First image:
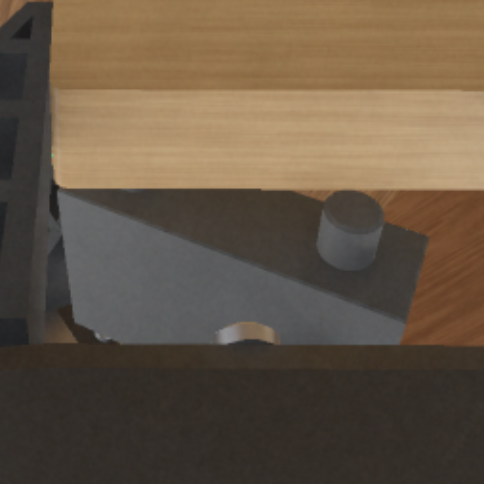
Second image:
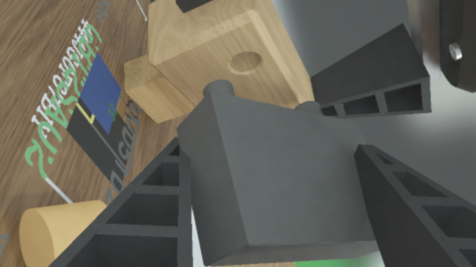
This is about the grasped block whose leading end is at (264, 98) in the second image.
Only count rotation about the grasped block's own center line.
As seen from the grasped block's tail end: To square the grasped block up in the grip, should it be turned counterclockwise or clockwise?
counterclockwise
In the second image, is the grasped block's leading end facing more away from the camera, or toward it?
away
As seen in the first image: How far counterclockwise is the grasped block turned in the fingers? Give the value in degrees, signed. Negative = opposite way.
28
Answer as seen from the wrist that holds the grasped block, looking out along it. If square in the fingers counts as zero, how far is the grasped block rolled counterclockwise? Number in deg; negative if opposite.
-28
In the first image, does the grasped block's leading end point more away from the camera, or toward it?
toward
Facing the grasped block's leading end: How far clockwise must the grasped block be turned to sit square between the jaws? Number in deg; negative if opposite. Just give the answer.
28
